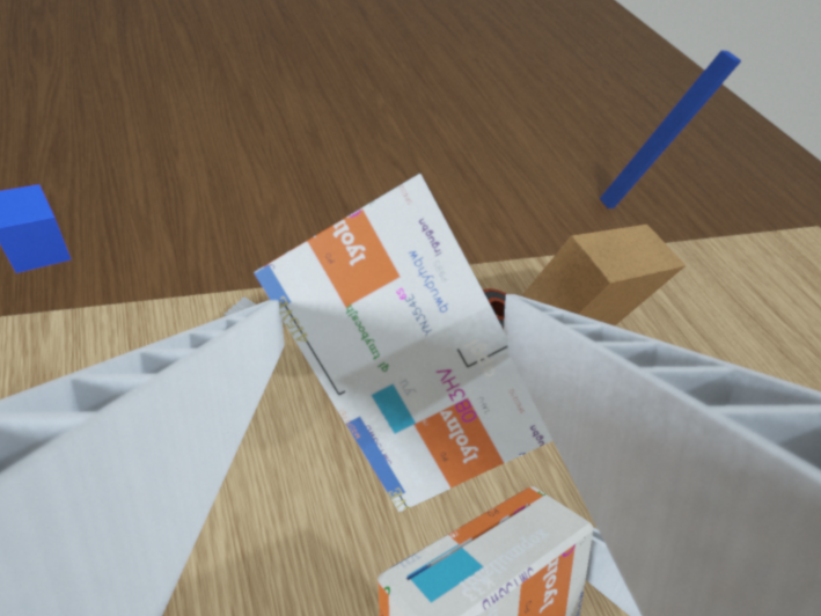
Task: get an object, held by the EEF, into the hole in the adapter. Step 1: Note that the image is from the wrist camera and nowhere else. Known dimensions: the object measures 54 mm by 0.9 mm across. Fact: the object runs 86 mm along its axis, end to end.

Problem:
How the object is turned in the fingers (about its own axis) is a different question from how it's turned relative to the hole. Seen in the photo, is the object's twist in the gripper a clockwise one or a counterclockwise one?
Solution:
It's a clockwise twist.
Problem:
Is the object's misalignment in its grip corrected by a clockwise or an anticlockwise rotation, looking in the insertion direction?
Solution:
Anticlockwise
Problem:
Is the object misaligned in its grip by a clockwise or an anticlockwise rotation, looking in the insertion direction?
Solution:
Clockwise
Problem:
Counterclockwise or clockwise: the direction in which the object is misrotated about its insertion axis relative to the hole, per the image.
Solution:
clockwise
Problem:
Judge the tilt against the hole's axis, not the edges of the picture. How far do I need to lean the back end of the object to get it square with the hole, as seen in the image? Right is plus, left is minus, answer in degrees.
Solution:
29°
